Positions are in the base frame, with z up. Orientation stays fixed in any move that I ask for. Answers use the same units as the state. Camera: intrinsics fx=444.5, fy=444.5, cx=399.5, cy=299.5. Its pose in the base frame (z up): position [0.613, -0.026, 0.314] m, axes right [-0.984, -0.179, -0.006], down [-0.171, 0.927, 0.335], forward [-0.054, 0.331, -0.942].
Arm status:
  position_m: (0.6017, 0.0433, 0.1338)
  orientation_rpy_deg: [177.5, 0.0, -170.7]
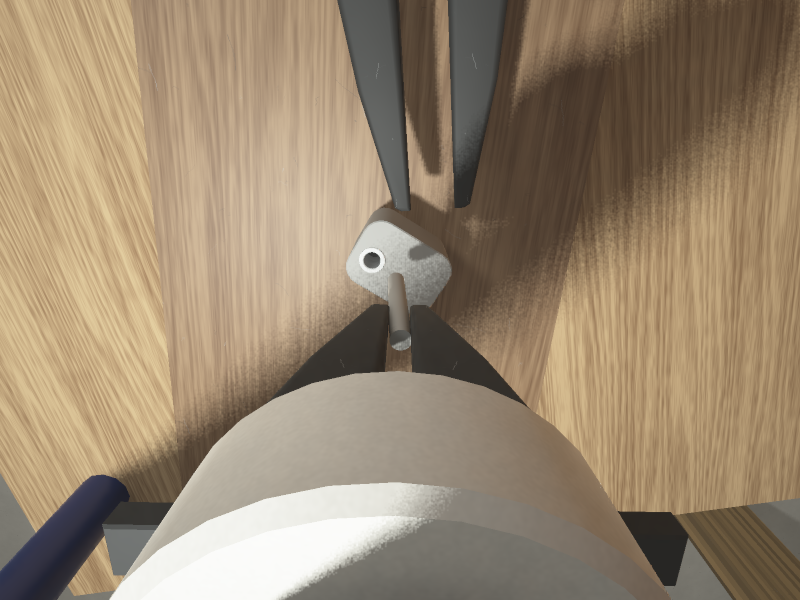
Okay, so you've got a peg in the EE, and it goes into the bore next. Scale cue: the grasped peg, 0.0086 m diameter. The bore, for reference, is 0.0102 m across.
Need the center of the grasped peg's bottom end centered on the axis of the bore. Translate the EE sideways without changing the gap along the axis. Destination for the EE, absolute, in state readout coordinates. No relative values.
(0.6166, 0.0442, 0.1338)
